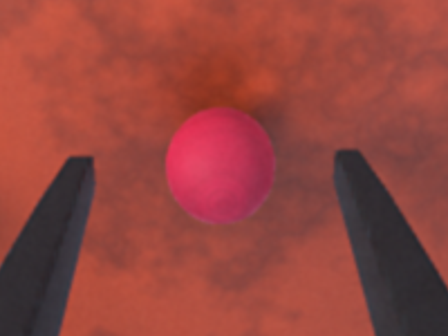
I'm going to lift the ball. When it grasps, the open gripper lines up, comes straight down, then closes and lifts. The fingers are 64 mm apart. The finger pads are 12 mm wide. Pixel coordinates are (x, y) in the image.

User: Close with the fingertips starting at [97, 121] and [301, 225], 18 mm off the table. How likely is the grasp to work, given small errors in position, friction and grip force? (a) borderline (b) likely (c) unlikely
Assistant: a
